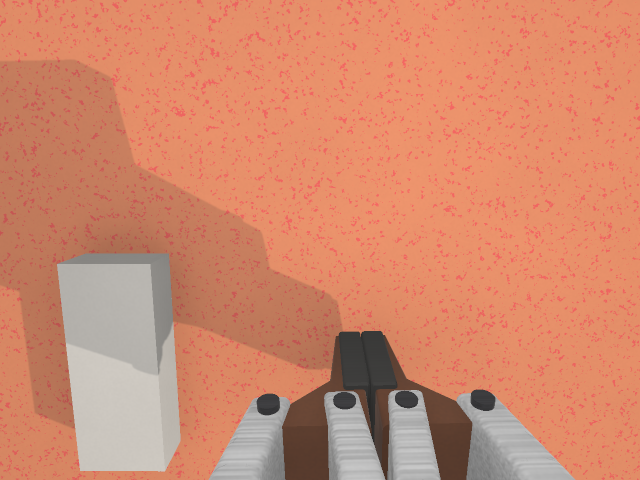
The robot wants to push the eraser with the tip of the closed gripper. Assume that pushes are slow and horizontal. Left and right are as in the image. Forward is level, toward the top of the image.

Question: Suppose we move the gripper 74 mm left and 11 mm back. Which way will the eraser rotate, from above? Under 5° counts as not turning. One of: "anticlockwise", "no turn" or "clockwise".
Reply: clockwise

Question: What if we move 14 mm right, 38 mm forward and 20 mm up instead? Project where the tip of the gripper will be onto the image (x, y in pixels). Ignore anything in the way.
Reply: (439, 239)
